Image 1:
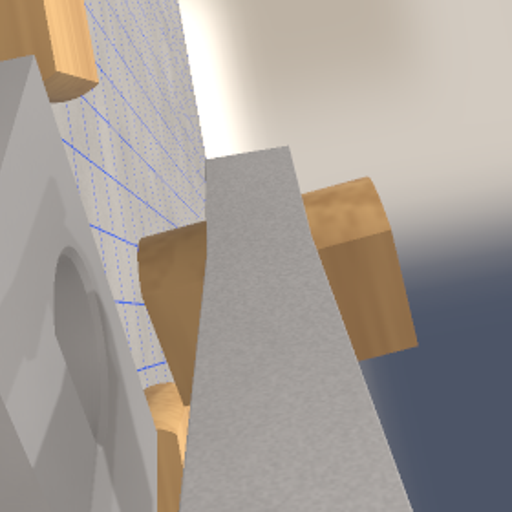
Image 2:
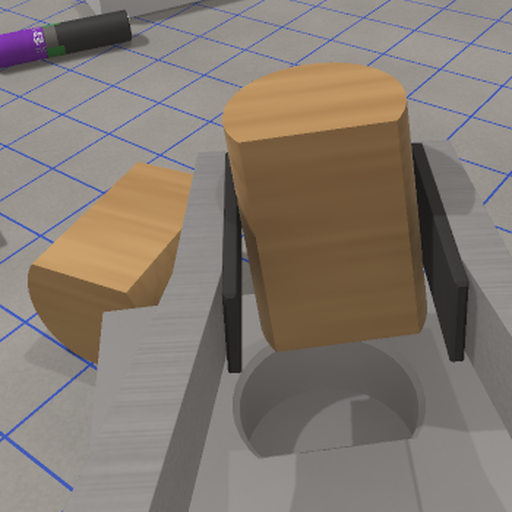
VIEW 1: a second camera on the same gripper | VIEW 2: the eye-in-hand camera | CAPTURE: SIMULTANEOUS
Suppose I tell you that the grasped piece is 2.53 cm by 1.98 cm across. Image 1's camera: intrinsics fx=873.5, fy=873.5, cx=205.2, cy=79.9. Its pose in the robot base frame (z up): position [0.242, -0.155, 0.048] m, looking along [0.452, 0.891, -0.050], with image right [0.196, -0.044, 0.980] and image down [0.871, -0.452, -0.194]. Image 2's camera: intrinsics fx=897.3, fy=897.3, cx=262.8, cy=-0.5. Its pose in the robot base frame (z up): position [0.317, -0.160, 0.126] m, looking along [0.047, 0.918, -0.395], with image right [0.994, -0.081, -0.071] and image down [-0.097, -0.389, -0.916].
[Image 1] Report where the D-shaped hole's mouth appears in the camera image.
(83, 347)
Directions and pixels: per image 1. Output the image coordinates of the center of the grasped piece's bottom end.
(163, 320)
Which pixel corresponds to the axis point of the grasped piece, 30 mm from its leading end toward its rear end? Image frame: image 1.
(358, 268)
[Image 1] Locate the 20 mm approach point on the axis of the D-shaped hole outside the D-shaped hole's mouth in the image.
(222, 321)
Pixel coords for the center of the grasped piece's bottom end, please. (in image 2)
(342, 308)
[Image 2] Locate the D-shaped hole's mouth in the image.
(328, 397)
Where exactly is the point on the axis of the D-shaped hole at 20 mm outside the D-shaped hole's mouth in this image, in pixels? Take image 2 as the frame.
(322, 292)
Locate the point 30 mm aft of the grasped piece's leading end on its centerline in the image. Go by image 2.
(318, 137)
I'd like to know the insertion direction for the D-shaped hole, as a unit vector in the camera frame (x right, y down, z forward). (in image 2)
[0.07, 0.92, 0.39]
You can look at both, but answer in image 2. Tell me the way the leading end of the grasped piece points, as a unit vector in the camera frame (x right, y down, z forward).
[0.15, 0.92, 0.37]
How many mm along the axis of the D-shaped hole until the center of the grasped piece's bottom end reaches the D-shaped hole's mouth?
10.7 mm
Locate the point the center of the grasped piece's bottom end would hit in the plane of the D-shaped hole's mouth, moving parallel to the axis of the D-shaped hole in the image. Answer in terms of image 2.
(345, 361)
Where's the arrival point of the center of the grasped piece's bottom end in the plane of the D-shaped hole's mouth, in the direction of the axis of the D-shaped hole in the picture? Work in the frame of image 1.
(93, 333)
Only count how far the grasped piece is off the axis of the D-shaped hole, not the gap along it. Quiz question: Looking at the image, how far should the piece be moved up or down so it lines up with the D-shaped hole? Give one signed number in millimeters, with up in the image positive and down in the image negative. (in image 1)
-1.6 mm
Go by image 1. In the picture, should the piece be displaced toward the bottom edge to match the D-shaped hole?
Yes
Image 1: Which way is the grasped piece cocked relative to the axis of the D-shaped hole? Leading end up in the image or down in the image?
down
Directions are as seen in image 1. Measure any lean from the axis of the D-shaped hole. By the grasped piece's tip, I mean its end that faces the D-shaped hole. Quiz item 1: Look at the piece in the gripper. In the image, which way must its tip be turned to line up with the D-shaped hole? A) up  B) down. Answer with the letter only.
A
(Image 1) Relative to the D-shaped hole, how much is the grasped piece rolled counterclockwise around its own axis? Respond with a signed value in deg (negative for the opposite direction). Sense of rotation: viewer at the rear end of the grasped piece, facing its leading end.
-4
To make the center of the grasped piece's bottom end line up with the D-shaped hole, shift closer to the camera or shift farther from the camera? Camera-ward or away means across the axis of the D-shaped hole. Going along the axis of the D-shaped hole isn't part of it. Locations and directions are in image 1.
closer
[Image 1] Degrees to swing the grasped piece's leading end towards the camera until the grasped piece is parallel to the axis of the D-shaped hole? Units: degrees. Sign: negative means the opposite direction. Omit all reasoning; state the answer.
2
